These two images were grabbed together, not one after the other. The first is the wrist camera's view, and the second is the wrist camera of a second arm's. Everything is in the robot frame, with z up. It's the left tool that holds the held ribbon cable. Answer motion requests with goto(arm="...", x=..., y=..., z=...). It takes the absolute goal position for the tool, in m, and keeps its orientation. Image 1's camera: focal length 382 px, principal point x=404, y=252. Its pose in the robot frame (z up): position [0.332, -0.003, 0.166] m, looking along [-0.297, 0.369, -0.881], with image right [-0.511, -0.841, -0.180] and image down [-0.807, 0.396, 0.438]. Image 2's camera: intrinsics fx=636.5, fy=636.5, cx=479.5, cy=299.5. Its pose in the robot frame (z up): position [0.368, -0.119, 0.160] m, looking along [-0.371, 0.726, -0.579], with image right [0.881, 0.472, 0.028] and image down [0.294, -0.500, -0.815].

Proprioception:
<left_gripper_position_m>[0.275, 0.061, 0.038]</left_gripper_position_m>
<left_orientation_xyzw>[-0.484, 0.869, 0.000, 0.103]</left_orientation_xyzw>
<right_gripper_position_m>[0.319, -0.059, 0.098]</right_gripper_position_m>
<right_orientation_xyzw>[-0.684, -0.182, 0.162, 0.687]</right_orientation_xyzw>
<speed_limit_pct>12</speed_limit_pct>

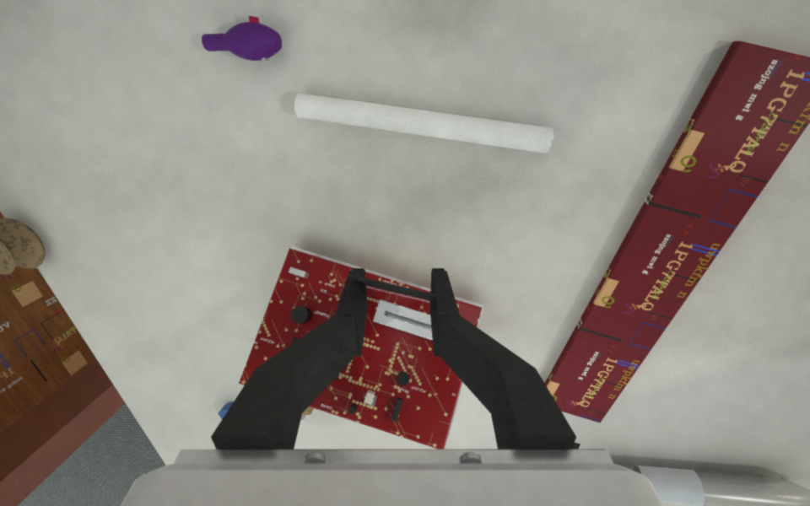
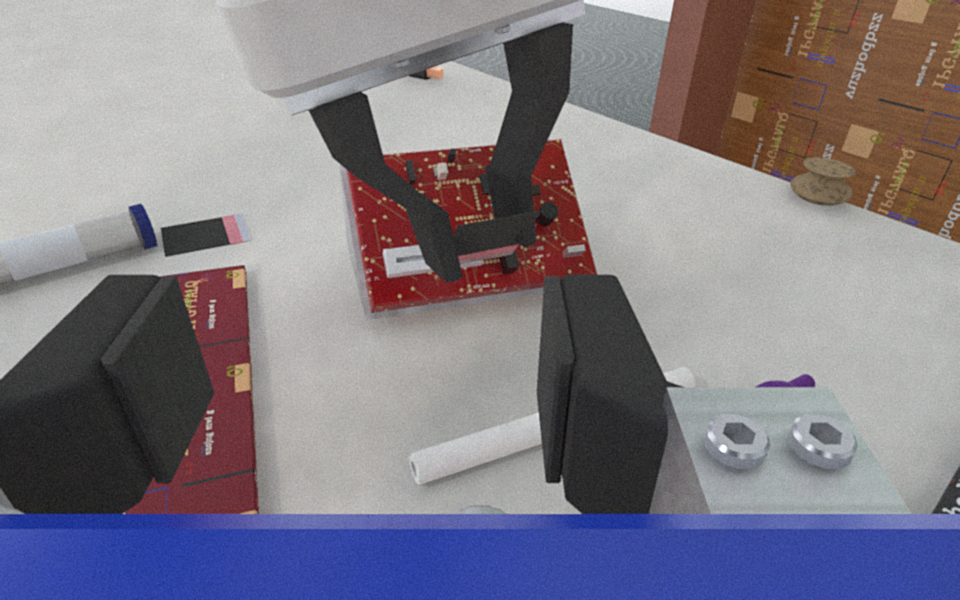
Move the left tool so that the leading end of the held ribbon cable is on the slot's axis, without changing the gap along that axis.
goto(arm="left", x=0.261, y=0.057, z=0.044)

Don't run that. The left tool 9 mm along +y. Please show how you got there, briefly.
Now at [0.275, 0.061, 0.038]
Move by [0.000, 0.009, 0.000]
x: 0.275 + 0.000 = 0.275
y: 0.061 + 0.009 = 0.070
z: 0.038 + 0.000 = 0.038
Final answer: goto(arm="left", x=0.275, y=0.070, z=0.038)
